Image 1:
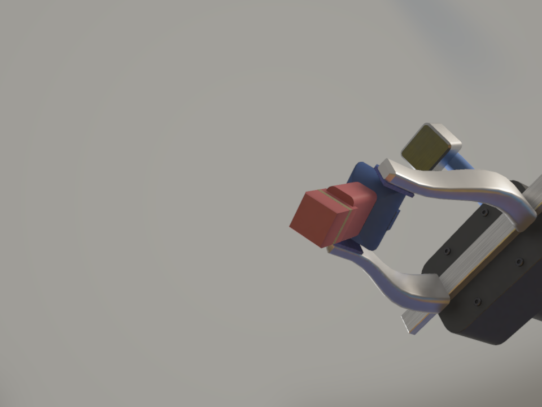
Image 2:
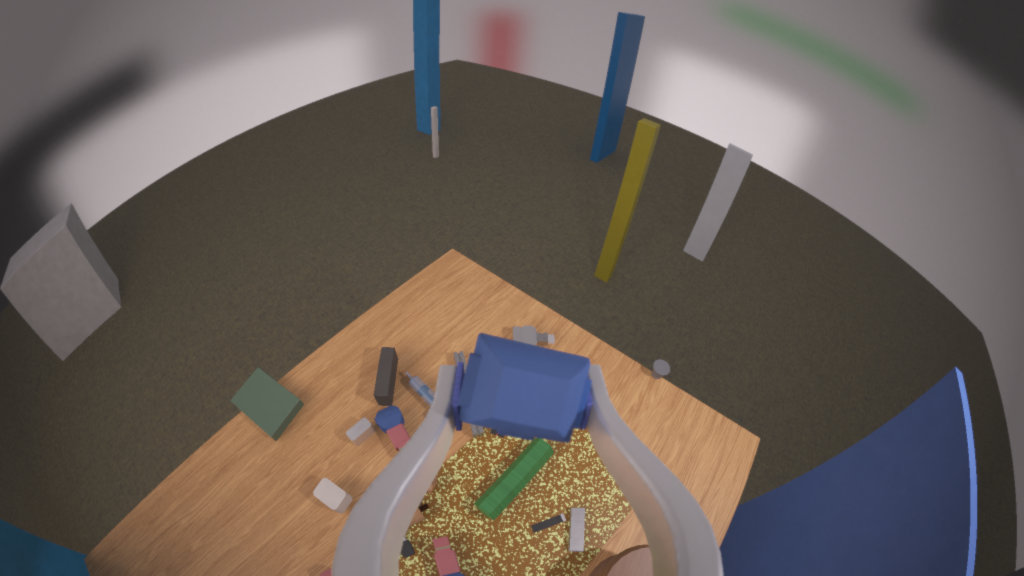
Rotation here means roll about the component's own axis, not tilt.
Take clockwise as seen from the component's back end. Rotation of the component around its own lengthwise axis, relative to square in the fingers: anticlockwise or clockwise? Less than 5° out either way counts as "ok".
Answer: Clockwise
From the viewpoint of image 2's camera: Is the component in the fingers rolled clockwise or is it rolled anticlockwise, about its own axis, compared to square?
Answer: Clockwise
